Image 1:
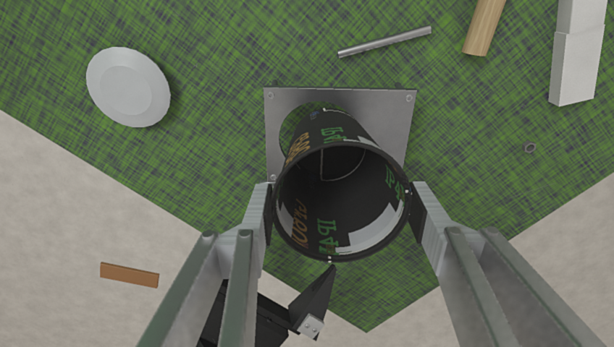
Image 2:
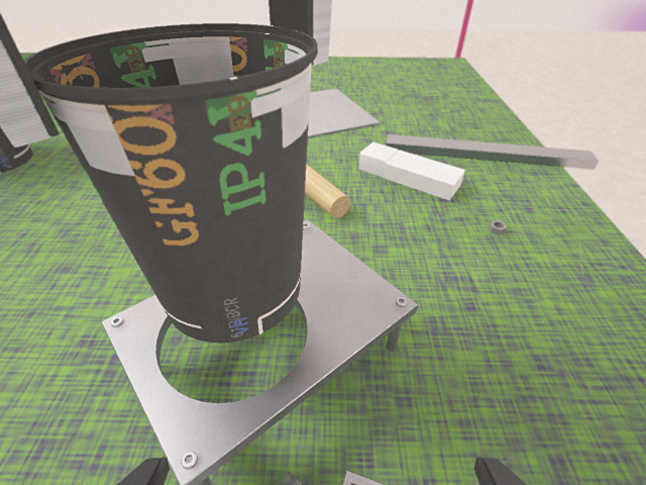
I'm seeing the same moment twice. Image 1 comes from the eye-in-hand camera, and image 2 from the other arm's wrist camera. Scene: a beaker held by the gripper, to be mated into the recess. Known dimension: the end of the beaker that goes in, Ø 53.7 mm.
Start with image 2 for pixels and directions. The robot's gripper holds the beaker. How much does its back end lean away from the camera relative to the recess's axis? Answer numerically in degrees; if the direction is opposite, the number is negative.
3

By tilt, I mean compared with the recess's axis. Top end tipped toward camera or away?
away

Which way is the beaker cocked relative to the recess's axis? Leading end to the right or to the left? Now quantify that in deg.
0°

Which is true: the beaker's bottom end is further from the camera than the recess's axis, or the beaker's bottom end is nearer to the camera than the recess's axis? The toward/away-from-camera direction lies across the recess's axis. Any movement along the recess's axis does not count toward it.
further
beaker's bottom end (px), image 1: (327, 143)
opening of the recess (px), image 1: (318, 139)
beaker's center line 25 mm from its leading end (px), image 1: (330, 156)
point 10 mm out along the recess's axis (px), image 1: (318, 144)
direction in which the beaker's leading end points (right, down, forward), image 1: [-0.02, -0.45, 0.89]
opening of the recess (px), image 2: (233, 330)
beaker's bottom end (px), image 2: (234, 288)
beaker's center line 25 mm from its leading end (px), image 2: (223, 240)
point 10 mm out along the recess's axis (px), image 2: (229, 316)
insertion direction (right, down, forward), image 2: [-0.01, 0.75, 0.66]
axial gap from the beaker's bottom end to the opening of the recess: 18.1 mm
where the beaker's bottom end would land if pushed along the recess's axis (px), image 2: (240, 315)
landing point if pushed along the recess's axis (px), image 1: (326, 133)
